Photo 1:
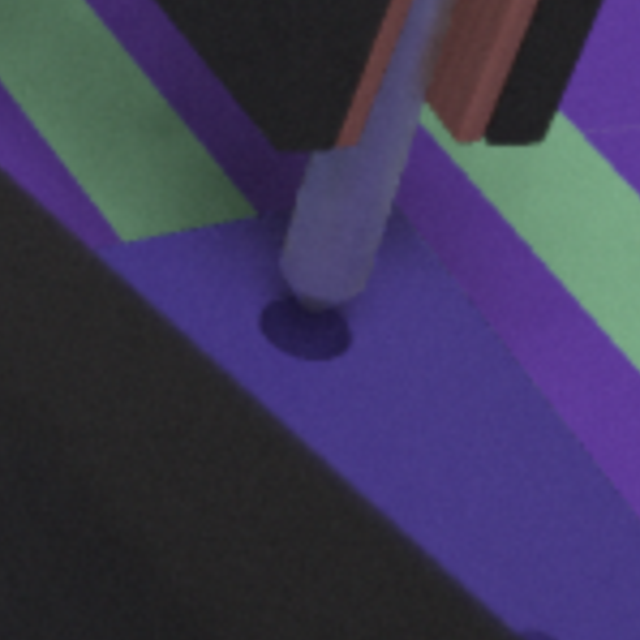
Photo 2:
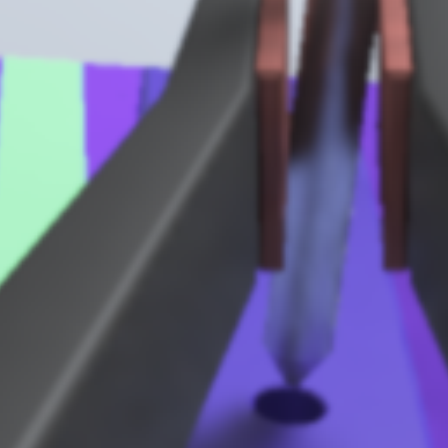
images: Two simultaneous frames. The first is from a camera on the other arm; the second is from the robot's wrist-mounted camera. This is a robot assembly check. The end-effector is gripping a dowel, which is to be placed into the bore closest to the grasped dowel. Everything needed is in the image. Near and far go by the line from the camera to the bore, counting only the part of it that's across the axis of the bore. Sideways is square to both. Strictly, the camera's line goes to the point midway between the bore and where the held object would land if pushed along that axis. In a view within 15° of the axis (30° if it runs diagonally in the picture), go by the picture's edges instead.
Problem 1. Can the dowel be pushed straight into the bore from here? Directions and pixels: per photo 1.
Yes. It's lined up and straight, so slide it straight in.
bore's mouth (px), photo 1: (305, 325)
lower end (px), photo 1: (312, 305)
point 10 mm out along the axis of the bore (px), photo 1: (337, 221)
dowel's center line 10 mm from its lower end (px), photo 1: (344, 201)
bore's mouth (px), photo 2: (289, 404)
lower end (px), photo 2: (292, 381)
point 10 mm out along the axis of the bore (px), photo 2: (303, 298)
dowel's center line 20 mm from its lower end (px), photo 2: (321, 162)
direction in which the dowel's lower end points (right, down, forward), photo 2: [-0.12, 0.94, 0.31]
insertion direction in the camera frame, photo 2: [-0.12, 0.94, 0.32]
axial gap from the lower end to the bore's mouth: 2.1 mm
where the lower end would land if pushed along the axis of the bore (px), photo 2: (289, 403)
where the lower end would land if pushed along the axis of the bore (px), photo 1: (306, 327)
